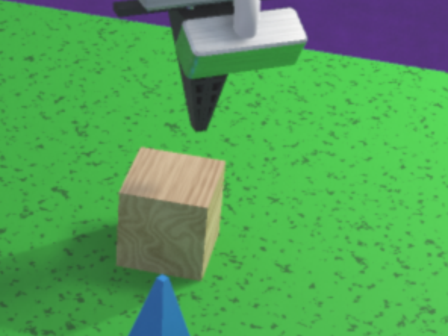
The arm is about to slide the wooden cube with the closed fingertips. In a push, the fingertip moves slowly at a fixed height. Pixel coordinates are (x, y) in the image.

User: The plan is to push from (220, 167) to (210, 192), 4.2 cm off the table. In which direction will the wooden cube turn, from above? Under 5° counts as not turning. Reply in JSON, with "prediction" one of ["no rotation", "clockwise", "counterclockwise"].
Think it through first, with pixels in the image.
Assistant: In the image, it goes mostly down.
The center of mass is at (170, 213). Projected to the push's height, it's at (171, 198).
The push's line passes right of the center of mass.
Pushing down, right of the center of mass, turns it clockwise.
Answer: {"prediction": "clockwise"}
